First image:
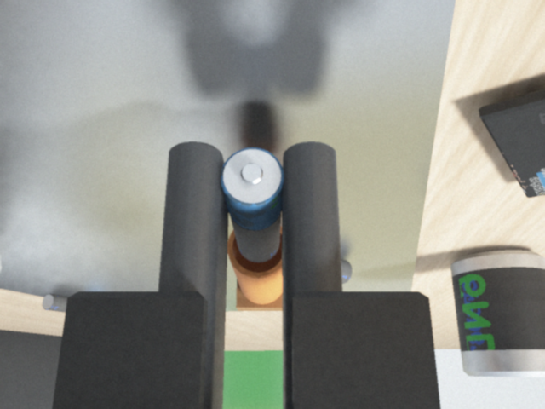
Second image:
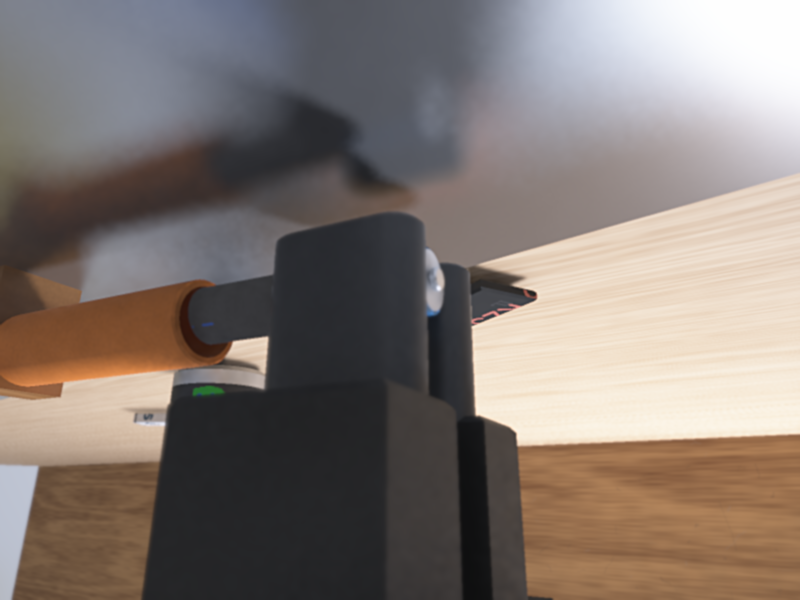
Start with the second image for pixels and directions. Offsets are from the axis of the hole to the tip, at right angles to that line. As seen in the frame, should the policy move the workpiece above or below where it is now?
Below
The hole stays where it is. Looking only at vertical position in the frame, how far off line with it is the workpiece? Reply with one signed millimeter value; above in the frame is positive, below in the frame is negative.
+1.0 mm
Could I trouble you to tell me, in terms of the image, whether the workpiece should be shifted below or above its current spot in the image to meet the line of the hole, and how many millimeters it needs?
Below, 1.0 mm
